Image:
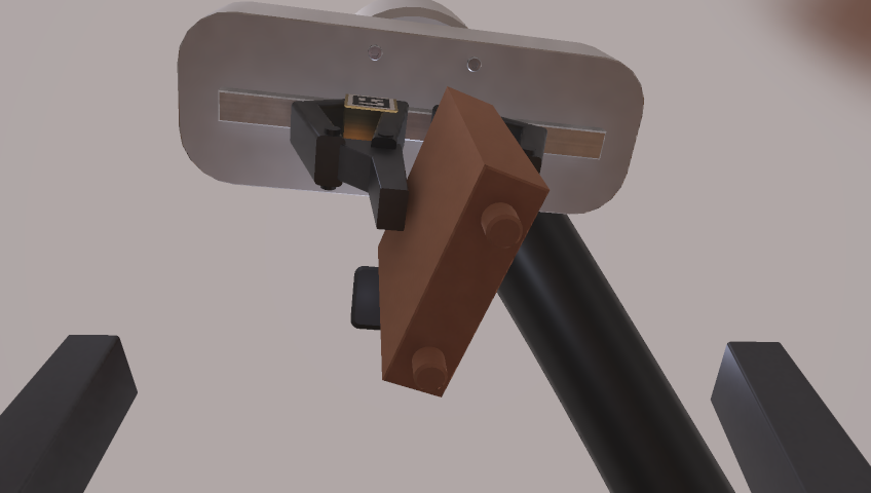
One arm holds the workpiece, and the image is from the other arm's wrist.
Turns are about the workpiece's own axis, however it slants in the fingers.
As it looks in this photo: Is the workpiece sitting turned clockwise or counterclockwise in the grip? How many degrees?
16° clockwise
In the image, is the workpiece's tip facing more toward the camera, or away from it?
Toward
